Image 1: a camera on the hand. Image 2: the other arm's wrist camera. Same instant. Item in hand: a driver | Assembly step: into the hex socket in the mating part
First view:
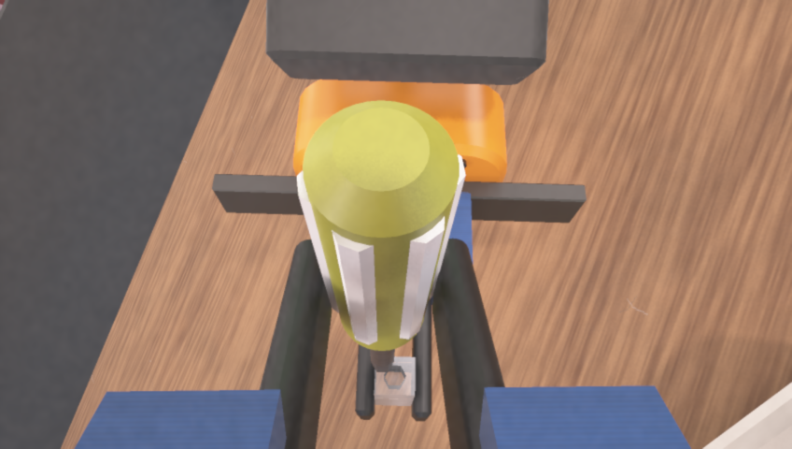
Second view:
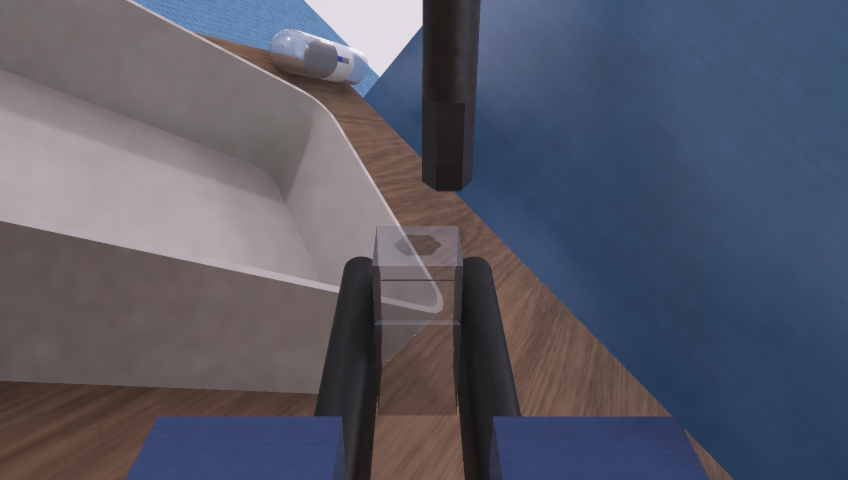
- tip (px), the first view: (382, 362)
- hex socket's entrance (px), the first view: (394, 375)
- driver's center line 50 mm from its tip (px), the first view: (382, 305)
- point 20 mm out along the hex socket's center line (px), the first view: (396, 360)
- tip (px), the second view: (446, 183)
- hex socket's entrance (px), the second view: (417, 244)
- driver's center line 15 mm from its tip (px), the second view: (450, 46)
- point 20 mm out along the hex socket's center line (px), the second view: (417, 80)
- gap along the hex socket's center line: 8.8 mm
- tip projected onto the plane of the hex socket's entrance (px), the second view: (445, 251)
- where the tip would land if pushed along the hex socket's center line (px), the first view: (382, 368)

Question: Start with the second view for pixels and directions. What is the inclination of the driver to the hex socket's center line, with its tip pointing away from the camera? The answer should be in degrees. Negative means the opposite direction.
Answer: 0

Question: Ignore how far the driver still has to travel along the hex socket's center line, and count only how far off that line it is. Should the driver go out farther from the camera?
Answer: Yes

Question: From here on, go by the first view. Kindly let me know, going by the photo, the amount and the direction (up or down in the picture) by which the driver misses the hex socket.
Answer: Up, 1.7 mm

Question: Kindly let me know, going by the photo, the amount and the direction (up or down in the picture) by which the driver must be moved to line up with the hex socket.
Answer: Down, 1.7 mm
